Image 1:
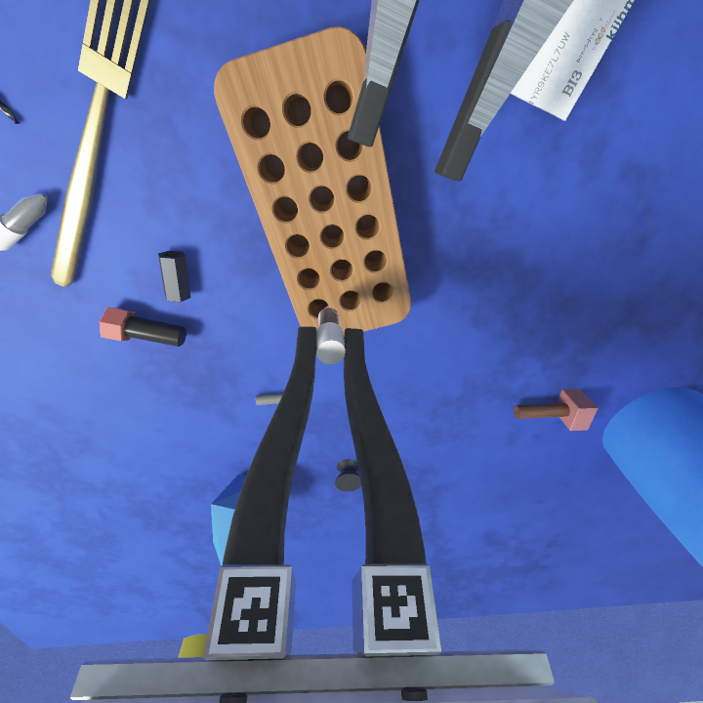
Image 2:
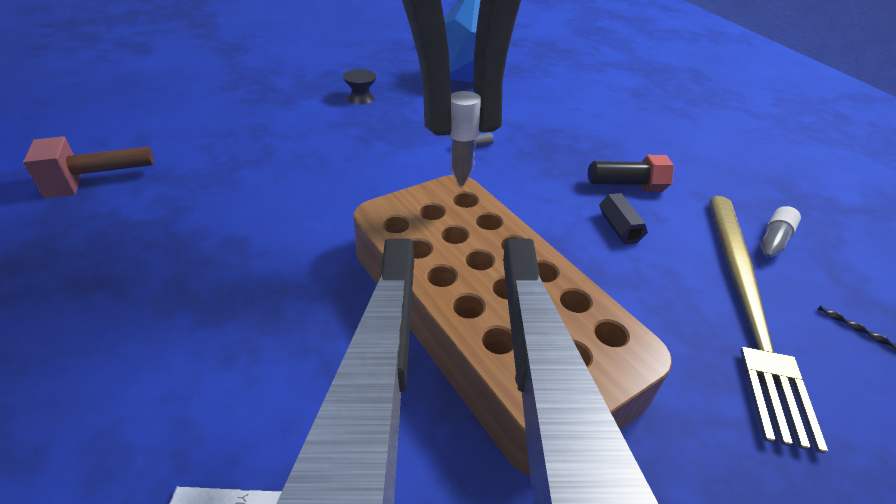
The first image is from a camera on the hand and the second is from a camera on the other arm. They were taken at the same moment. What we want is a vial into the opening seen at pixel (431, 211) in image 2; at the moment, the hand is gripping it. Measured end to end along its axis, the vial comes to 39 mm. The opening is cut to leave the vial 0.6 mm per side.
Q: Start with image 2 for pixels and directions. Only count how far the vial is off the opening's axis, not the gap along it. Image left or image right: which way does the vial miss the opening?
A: Image right

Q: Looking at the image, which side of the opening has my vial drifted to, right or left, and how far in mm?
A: Right, 11.6 mm

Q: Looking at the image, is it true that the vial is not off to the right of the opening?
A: No

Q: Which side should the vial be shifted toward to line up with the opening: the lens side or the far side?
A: the lens side

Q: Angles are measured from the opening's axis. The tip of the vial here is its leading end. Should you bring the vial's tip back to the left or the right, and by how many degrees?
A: The left, 2°
